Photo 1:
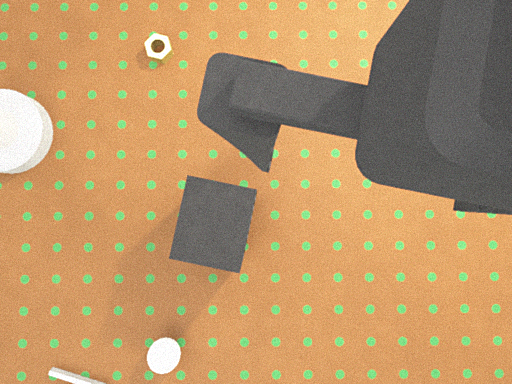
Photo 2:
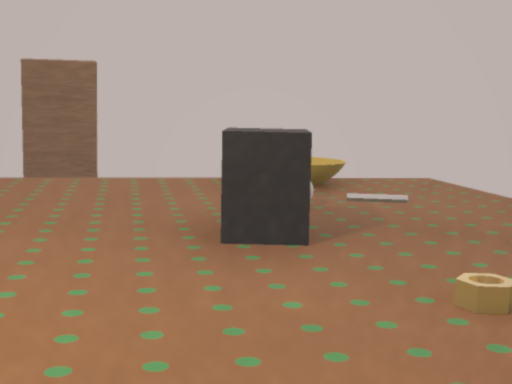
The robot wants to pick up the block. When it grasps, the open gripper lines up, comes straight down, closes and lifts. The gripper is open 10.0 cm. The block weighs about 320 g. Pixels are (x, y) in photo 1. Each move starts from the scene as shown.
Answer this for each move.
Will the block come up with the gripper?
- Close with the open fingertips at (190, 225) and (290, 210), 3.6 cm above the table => No.
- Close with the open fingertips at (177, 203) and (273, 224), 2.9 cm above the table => Yes.
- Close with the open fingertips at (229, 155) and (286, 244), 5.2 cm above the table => No.
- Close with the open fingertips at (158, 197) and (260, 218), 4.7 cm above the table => Yes.
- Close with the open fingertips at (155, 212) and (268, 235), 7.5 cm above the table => Yes.
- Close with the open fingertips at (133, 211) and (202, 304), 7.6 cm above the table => No.
